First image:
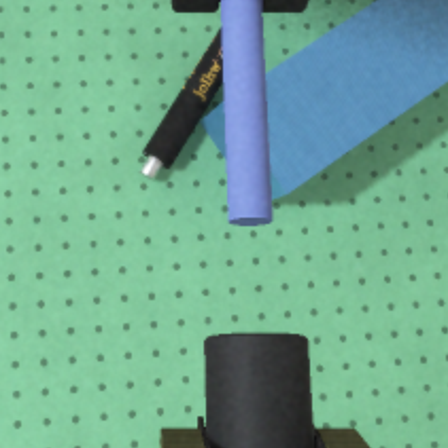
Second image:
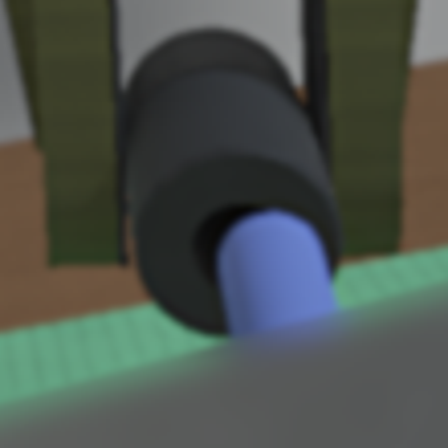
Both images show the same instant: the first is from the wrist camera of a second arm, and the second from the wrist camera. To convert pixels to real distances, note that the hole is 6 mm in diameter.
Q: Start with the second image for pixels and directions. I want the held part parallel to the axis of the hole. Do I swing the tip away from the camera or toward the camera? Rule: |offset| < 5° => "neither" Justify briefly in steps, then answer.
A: If it were straight, the held part would be seen about 24° from end-on
It's seen about 24° from end-on
Its back end leans 24 - 24 = 0°
=> neither

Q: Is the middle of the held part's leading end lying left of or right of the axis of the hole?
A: right

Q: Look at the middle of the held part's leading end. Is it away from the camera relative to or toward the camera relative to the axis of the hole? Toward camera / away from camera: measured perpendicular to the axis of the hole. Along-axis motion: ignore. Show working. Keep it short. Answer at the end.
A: The second image: tip at (270, 262), hole at (238, 247)
The first image: tip at (250, 221), hole at (255, 336)
Let g be the gap along the axis, d the offset away from the second image's camera, and s the offset to the right in the second image
s ≈ 1.7 mm
In the second image it looks 1.1 mm out along the axis: 0.4 g + 0.92 d - 0.01 s = 1.1
In the first image it looks 14.4 mm out along the axis: 1.0 g - 0.08 d + 0.03 s = 14.4
Solving: g = 14.0 mm, d = -4.9 mm
=> toward
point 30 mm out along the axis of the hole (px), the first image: (246, 116)
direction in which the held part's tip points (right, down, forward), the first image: [0.00, 0.94, -0.34]
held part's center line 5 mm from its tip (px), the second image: (279, 299)
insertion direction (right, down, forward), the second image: [0.07, -0.46, 0.89]
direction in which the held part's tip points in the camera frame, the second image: [0.07, -0.46, 0.89]
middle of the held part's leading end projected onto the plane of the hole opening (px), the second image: (248, 171)
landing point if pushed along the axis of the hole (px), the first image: (255, 333)
